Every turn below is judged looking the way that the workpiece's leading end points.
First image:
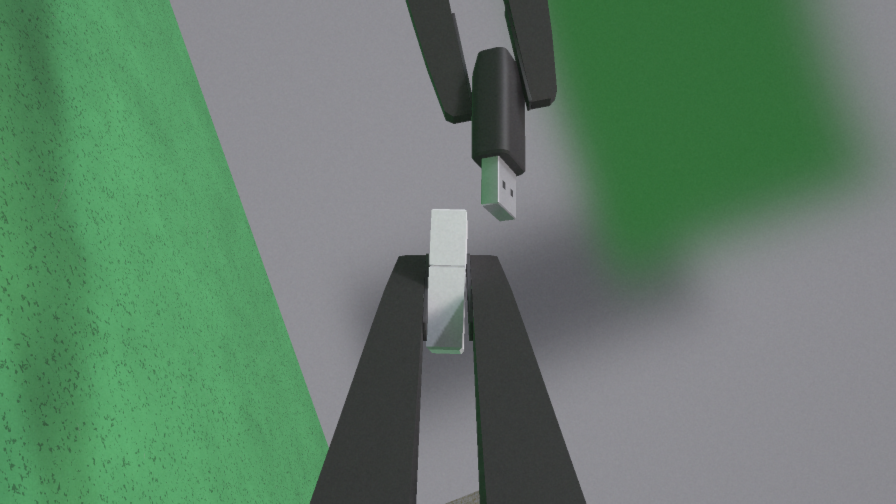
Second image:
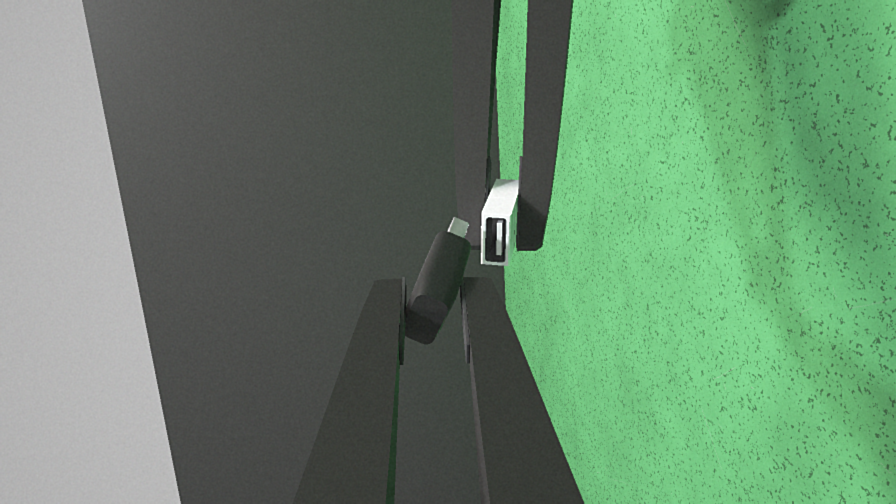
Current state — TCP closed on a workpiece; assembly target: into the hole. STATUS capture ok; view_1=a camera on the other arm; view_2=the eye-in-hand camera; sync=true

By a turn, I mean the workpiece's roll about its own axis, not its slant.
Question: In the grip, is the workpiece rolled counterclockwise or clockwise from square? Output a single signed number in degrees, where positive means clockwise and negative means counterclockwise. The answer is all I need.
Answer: +22
